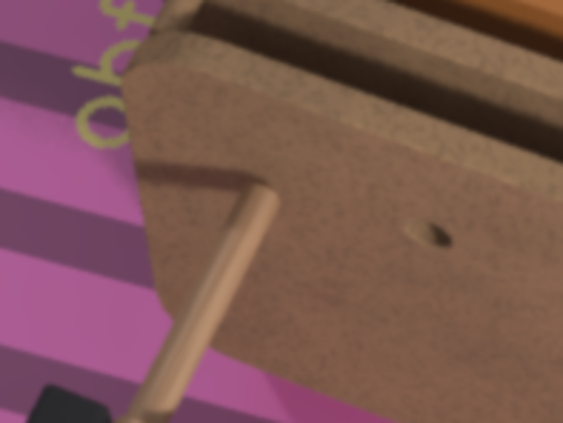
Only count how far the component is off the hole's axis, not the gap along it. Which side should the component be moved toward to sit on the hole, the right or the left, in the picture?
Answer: right

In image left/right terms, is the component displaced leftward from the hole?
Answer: Yes

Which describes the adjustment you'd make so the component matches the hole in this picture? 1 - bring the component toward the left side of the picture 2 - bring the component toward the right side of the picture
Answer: 2

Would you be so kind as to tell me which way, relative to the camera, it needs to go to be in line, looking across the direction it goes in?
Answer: Toward the camera
